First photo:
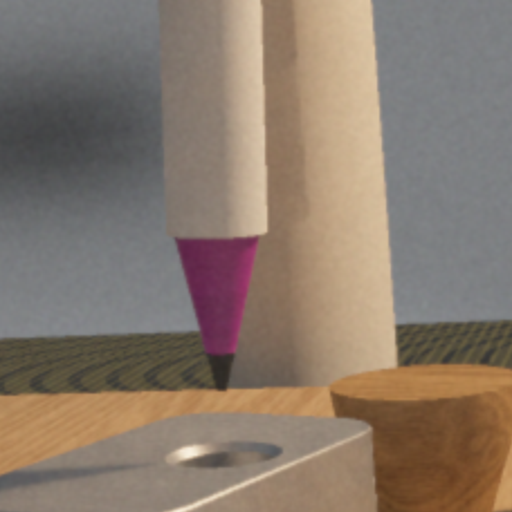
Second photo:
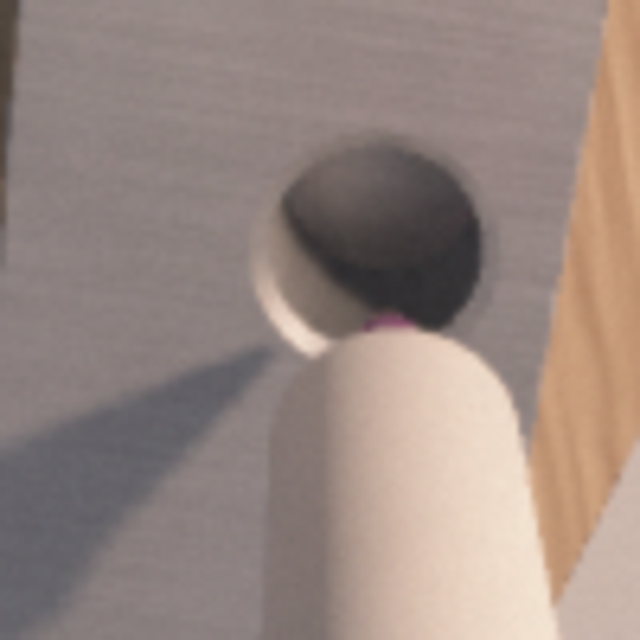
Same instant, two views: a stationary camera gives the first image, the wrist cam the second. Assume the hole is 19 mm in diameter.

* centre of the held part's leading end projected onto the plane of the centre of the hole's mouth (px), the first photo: (226, 456)
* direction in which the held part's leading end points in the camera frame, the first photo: [0.03, 0.99, 0.10]
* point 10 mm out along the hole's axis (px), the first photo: (220, 401)
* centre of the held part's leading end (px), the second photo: (385, 319)
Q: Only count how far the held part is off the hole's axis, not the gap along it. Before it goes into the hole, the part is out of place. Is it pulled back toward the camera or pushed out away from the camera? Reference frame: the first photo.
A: Pulled back
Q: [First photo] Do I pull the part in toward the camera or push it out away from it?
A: Push it out away from the camera, 2.0 mm.
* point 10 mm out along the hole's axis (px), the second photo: (372, 291)
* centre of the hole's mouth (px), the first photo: (224, 454)
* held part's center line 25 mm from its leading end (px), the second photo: (393, 426)
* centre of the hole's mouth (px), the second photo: (375, 255)
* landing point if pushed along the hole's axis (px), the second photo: (389, 273)
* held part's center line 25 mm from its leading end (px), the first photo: (217, 256)
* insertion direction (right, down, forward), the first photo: [0.07, 0.99, 0.08]
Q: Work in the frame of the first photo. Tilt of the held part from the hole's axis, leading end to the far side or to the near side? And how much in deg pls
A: 1.1° to the far side
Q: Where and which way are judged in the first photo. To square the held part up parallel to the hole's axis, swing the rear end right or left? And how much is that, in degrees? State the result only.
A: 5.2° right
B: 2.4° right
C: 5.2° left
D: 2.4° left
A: D
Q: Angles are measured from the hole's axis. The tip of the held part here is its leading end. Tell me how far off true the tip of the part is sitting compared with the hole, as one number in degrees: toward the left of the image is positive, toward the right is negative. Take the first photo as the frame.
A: 2.4°
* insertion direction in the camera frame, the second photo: [0.01, -0.43, 0.90]
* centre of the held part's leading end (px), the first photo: (221, 390)
